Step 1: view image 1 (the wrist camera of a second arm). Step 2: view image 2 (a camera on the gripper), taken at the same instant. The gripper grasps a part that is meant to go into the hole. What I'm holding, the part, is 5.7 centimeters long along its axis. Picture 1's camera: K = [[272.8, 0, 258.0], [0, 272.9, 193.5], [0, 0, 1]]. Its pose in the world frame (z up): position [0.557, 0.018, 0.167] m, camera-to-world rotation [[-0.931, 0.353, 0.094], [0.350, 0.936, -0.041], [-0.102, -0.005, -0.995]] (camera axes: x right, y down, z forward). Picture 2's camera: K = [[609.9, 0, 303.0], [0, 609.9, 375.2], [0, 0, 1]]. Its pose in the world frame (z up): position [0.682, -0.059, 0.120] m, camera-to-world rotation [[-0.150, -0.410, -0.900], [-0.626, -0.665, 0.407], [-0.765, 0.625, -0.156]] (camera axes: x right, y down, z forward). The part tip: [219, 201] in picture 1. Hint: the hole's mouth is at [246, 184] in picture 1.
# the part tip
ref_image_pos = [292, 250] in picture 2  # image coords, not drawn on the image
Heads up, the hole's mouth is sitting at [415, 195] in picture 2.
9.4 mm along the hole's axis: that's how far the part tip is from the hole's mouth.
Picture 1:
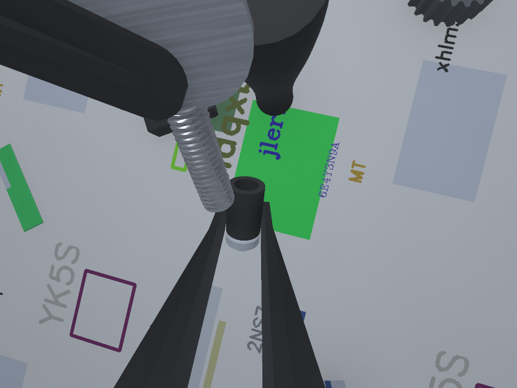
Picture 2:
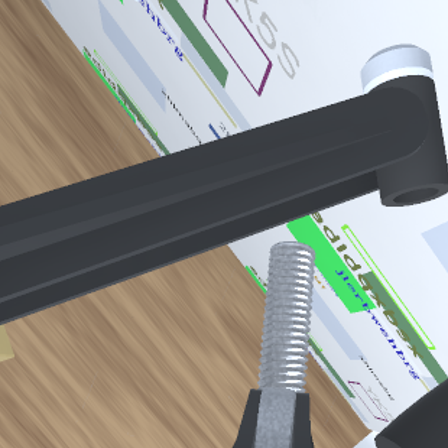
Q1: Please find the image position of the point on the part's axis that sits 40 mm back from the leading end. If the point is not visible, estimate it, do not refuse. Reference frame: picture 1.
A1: [169, 65]
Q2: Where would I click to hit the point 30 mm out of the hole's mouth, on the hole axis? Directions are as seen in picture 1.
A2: [251, 111]
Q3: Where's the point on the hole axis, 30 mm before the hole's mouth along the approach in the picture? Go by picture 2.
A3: [437, 327]
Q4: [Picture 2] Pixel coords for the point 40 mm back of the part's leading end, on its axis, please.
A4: [277, 438]
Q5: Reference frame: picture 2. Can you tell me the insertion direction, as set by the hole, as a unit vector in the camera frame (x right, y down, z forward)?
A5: [-0.16, -0.99, 0.00]
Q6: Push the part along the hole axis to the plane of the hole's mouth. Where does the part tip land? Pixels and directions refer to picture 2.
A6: [285, 206]
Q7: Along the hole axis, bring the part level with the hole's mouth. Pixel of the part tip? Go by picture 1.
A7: [218, 226]
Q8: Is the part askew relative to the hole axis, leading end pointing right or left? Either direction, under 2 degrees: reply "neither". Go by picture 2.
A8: Right
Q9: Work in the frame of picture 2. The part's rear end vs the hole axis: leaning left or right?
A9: Left
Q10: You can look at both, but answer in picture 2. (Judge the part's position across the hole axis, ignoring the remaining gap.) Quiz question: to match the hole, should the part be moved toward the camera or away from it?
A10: Away from it
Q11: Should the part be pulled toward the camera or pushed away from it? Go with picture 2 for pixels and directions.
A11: pushed
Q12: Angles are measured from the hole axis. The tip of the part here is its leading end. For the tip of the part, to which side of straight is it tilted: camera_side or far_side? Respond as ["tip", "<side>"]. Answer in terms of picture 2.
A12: ["tip", "far_side"]
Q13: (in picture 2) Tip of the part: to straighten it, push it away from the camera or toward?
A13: Toward
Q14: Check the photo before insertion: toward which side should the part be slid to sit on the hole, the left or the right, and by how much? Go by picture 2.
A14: The right, 28.2 mm
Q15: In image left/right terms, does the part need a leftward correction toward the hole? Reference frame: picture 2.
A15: No
